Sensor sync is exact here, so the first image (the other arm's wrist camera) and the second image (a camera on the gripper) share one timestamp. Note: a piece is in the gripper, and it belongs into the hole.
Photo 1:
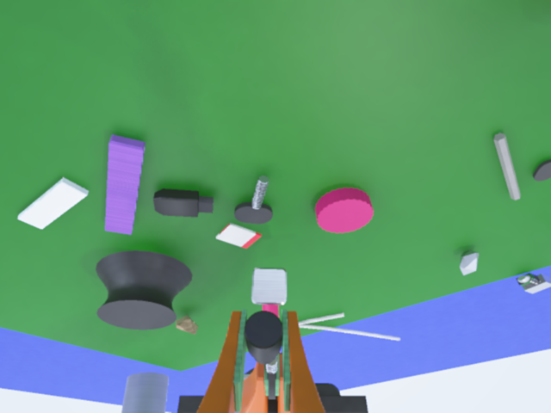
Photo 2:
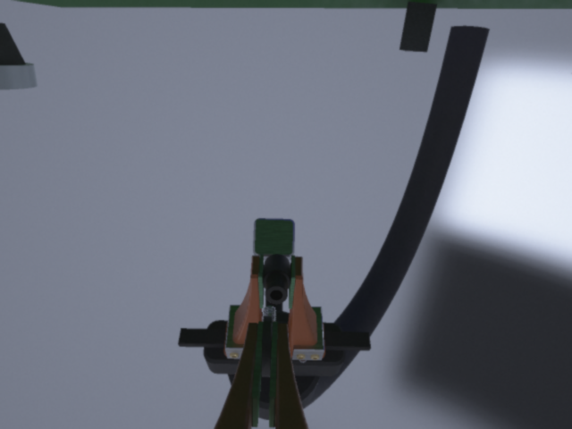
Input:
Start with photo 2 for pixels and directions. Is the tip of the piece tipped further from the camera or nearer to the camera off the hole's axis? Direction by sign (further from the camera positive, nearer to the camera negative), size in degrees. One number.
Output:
0
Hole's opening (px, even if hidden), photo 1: (264, 351)
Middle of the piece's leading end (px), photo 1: (271, 359)
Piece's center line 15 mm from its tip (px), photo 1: (271, 369)
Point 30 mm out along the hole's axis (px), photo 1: (265, 372)
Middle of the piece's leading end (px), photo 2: (269, 310)
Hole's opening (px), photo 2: (276, 295)
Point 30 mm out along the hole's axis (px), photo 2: (275, 347)
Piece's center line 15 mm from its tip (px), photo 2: (267, 337)
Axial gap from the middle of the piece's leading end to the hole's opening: 10 mm
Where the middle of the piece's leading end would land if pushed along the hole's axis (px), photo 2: (270, 295)
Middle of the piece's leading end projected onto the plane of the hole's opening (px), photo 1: (271, 351)

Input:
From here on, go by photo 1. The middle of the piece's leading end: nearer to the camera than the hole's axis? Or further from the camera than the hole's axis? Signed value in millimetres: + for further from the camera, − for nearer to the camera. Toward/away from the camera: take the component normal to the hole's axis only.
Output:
0
